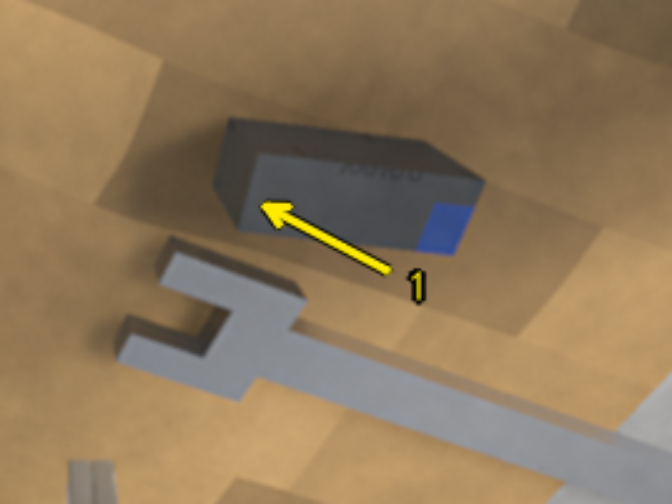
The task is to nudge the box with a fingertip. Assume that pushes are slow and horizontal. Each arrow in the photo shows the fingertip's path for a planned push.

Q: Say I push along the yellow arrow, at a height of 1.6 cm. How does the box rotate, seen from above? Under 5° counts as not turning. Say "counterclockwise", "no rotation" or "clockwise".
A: clockwise
